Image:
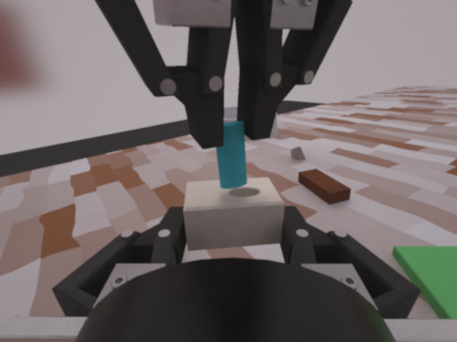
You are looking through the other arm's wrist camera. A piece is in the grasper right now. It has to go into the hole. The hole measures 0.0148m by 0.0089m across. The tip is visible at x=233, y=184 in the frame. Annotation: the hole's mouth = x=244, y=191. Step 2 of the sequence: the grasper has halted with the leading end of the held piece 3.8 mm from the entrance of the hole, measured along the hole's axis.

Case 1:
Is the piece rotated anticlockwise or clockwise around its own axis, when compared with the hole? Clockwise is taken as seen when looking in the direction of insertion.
anticlockwise
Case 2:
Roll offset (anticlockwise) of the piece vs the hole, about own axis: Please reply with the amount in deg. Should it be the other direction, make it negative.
11
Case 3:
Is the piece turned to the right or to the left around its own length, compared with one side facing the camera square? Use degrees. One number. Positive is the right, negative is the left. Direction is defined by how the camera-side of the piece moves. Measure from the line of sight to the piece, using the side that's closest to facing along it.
16
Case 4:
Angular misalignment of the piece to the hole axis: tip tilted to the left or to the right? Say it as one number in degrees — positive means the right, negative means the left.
4
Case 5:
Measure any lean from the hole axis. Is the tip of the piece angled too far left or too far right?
Too far right
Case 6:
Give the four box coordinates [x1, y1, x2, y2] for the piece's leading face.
[220, 180, 247, 188]
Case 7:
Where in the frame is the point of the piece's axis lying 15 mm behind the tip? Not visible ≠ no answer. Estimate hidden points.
x=231, y=154
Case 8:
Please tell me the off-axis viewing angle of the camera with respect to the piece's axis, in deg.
63
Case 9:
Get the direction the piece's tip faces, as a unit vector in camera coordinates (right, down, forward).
[0.08, 0.91, 0.41]
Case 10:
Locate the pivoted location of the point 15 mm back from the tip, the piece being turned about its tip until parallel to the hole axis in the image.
x=233, y=154
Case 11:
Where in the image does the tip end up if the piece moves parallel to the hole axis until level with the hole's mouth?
x=233, y=191
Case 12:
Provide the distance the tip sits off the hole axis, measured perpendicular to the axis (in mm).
5.0
